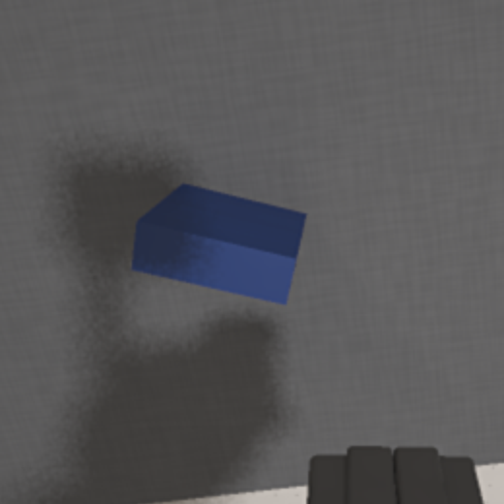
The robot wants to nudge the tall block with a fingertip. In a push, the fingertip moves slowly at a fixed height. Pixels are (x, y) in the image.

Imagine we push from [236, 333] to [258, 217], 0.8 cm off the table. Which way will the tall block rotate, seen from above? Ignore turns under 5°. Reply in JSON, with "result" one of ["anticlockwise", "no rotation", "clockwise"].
{"result": "anticlockwise"}
